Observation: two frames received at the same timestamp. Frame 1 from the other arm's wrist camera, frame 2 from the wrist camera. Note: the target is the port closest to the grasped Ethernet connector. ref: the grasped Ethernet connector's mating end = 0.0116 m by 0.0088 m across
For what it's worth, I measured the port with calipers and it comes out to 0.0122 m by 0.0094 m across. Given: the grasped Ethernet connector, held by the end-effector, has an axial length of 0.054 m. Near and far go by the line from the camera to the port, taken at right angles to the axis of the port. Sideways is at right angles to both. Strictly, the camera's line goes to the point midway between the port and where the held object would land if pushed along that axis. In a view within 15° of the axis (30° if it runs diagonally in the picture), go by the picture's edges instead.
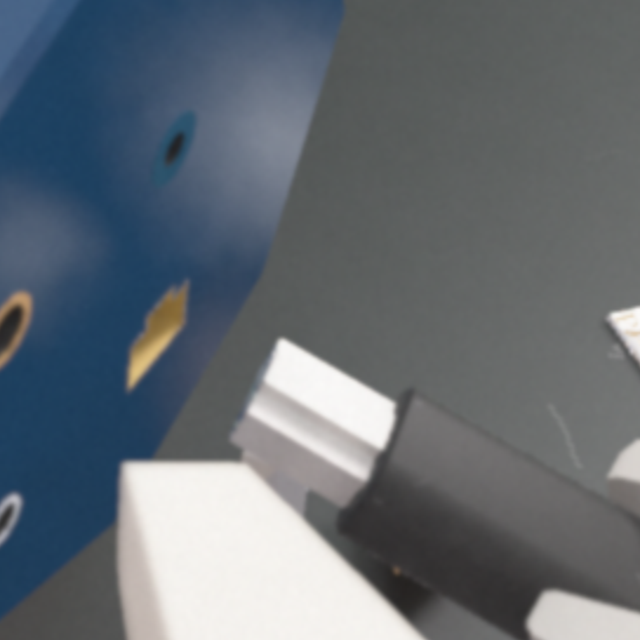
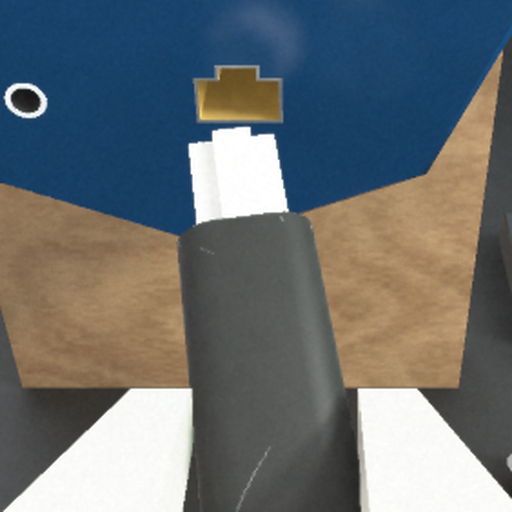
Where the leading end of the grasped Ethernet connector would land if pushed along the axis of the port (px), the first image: (157, 336)
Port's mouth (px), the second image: (238, 100)
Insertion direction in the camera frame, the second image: [0.00, -0.56, 0.83]
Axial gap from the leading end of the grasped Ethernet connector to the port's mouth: 0.0131 m
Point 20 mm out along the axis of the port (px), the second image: (228, 183)
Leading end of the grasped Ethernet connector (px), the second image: (232, 152)
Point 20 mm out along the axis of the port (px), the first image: (307, 417)
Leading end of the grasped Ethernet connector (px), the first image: (254, 388)
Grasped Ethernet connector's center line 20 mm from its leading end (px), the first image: (411, 480)
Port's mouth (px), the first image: (157, 336)

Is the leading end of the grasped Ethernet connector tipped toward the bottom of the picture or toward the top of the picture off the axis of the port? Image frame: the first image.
Up

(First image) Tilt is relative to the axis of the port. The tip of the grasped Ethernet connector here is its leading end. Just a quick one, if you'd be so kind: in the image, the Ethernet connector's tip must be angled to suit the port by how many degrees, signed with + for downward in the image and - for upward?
+2°

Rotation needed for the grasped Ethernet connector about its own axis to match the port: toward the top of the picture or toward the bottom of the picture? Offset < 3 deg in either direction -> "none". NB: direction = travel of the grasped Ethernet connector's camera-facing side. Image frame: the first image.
none

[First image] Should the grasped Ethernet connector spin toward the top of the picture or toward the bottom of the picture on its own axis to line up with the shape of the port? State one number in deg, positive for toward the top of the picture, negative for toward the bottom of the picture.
0
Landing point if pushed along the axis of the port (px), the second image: (238, 100)

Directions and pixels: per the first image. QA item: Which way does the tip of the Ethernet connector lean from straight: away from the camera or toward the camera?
The tip leans 19° toward the camera.
